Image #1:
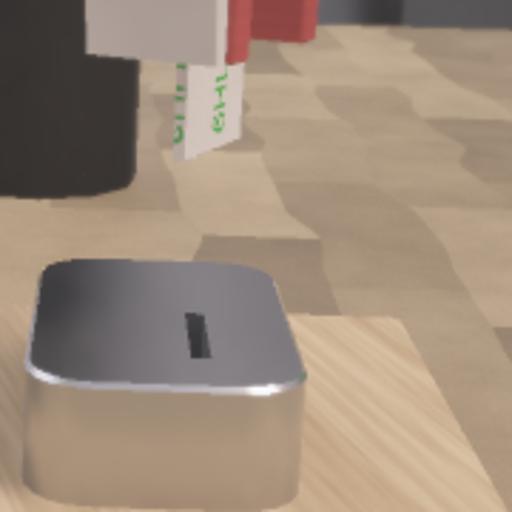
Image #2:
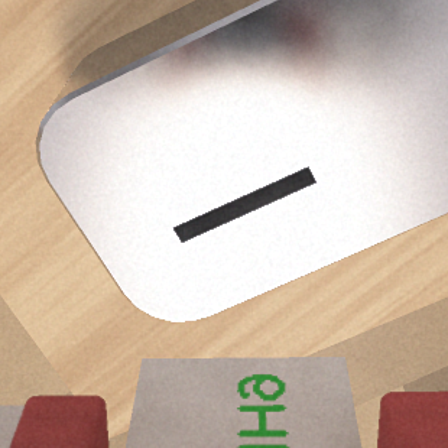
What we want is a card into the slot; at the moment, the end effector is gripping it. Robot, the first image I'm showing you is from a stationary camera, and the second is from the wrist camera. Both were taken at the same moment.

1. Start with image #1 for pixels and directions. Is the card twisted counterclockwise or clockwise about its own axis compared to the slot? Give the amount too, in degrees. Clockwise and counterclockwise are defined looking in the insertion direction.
Clockwise, 27 degrees

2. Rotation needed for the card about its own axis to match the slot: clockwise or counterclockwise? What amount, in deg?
Counterclockwise, 27 degrees

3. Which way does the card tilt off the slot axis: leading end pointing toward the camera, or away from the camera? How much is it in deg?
0 degrees

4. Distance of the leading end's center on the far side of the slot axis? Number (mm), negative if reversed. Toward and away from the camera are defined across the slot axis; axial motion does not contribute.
0

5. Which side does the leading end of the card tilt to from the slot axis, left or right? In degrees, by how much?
0 degrees
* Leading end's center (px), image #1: [207, 149]
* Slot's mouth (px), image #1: [197, 335]
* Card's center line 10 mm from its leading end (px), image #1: [210, 92]
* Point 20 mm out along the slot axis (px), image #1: [203, 226]
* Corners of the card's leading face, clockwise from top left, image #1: [172, 160], [228, 137], [239, 138], [184, 162]
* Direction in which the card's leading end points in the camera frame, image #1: [-0.03, 0.96, 0.27]
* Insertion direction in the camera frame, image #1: [-0.03, 0.96, 0.27]
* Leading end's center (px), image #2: [243, 363]
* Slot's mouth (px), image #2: [244, 205]
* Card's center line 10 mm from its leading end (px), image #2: [243, 437]
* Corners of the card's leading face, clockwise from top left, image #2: [142, 357], [344, 355], [344, 369], [143, 371]
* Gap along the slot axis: 34 mm
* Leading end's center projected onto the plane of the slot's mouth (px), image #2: [244, 205]
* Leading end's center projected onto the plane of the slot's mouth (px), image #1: [197, 335]
